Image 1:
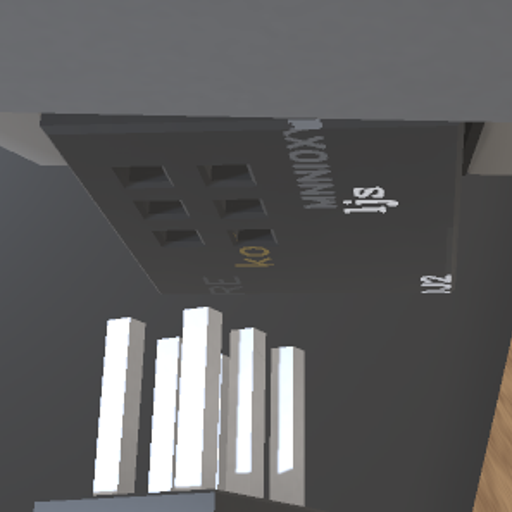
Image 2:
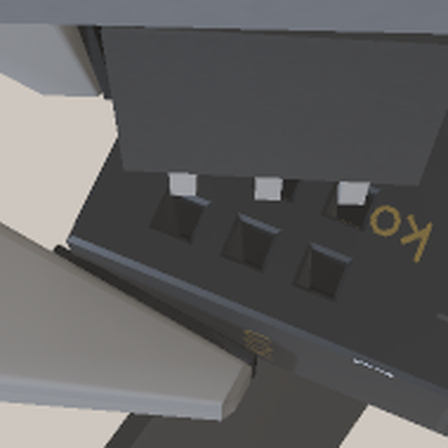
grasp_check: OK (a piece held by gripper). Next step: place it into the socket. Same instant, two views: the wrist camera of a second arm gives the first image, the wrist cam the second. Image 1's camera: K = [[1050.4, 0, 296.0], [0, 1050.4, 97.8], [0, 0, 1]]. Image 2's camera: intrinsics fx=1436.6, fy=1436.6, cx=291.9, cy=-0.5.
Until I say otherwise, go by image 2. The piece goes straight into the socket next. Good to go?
No. Swing the piece's back end 3 degrees left, pivoting on its tip. Roll it 20 degrees clockwise, as seen from its back end. Move the piece 1 mm left and 2 mm closer to the camera. Then guide it straight in.
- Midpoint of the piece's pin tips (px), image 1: (211,336)
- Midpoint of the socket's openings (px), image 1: (201,209)
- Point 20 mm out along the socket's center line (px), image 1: (185,413)
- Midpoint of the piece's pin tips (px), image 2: (269,148)
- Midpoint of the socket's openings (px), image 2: (265,208)
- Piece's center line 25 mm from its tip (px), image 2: (280,38)
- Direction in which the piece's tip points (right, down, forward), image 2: [-0.05, 0.45, 0.89]
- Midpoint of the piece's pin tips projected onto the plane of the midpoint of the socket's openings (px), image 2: (271,191)
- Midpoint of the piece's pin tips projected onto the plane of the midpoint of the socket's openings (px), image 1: (220,208)
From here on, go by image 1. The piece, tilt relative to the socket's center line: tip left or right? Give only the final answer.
Left
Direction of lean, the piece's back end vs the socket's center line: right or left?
Right
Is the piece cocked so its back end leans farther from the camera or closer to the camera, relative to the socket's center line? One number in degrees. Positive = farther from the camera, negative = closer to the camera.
+2
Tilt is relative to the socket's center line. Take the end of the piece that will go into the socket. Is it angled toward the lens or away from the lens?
Toward the lens
